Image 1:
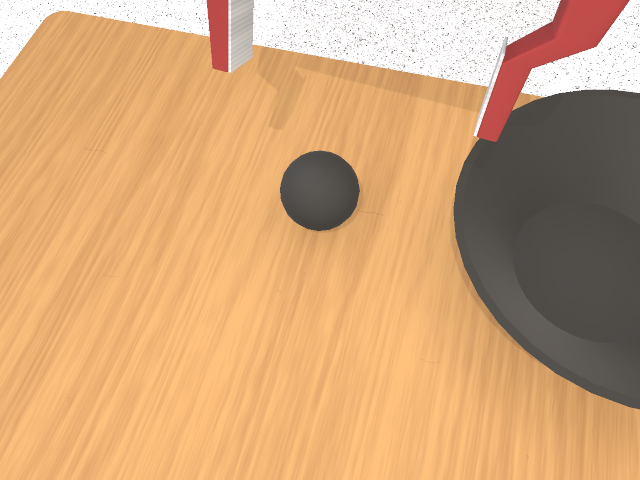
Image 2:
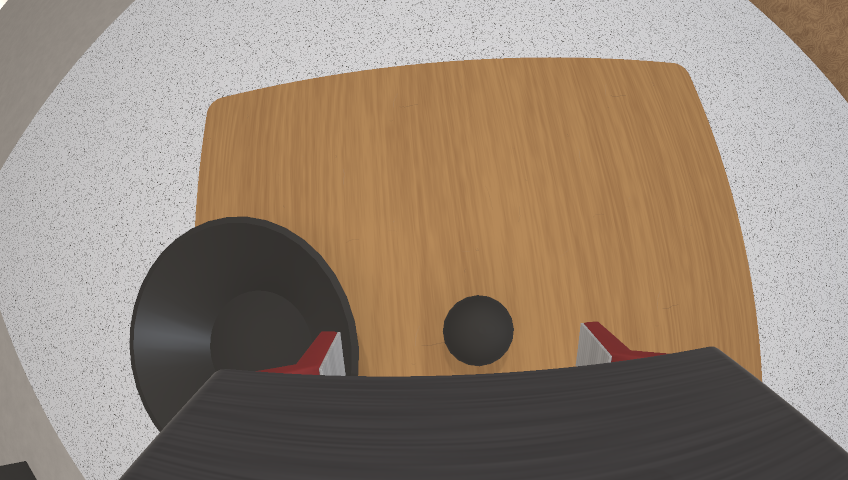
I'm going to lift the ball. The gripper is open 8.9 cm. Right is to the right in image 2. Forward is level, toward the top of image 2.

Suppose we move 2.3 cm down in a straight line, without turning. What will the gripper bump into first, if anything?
Nothing
